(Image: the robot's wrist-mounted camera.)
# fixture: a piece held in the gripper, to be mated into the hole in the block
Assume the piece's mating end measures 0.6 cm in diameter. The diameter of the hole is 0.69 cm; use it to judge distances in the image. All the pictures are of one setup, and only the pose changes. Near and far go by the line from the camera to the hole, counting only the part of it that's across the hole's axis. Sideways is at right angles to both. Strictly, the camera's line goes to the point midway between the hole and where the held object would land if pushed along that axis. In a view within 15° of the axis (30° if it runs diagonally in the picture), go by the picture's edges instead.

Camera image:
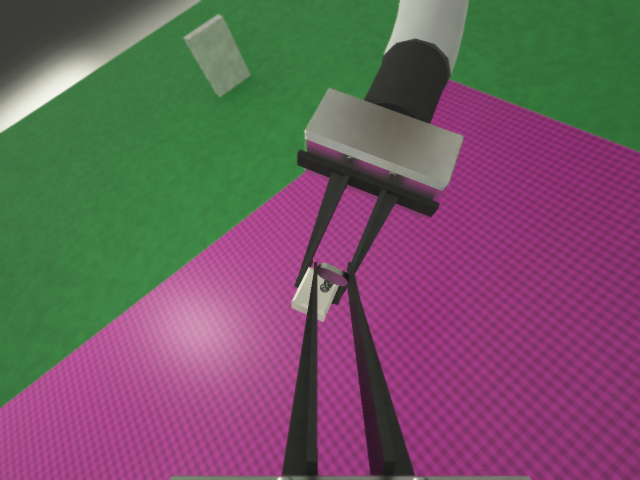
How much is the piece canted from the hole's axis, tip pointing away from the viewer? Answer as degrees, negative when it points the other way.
-3
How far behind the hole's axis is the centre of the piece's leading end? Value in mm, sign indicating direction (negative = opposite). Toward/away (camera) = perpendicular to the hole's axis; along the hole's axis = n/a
-3.3

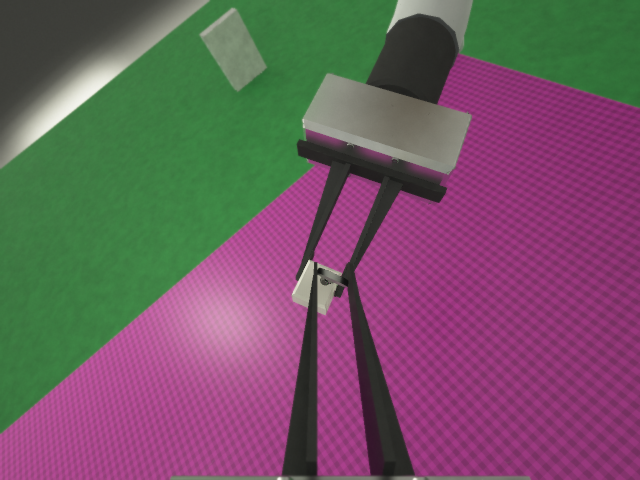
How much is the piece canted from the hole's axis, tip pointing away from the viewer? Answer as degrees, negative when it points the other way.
16
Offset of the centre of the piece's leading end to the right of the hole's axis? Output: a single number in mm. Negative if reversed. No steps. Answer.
2.3
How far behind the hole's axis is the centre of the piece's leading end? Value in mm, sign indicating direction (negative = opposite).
-0.4

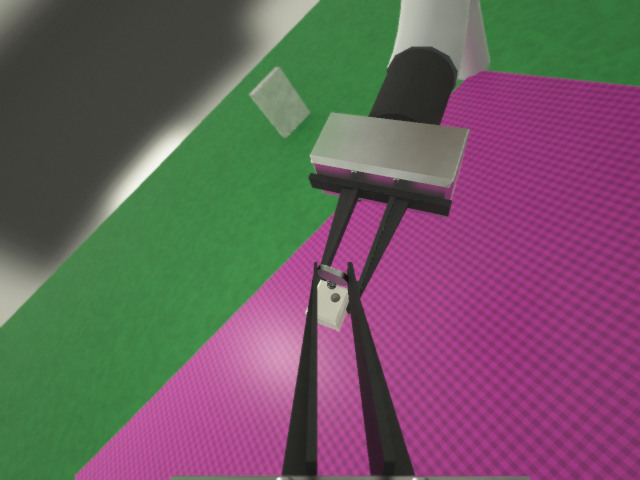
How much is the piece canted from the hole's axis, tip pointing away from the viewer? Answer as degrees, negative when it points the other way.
9
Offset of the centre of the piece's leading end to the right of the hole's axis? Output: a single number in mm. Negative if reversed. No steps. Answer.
0.6
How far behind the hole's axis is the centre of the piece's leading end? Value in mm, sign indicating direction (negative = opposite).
-1.3

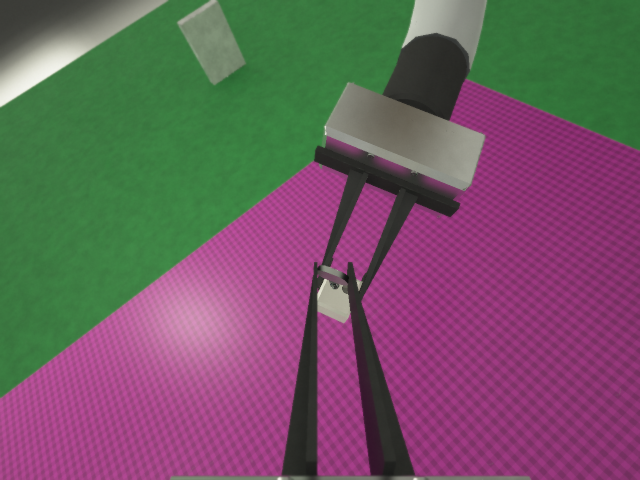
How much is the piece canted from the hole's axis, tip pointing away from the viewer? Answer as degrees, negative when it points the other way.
7
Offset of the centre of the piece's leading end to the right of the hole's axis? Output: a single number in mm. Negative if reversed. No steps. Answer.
-8.0
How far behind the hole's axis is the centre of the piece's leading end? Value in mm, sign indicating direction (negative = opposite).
-4.4

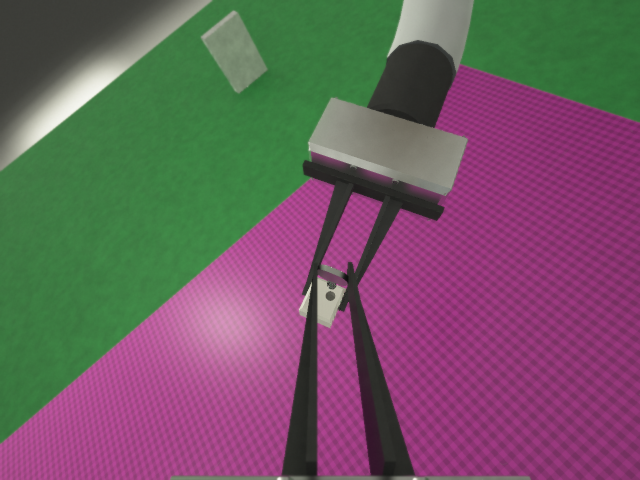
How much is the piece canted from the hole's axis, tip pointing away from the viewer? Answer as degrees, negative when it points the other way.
0
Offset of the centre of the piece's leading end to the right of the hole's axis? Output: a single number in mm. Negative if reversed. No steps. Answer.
0.0
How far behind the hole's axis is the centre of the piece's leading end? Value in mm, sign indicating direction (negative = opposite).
0.0
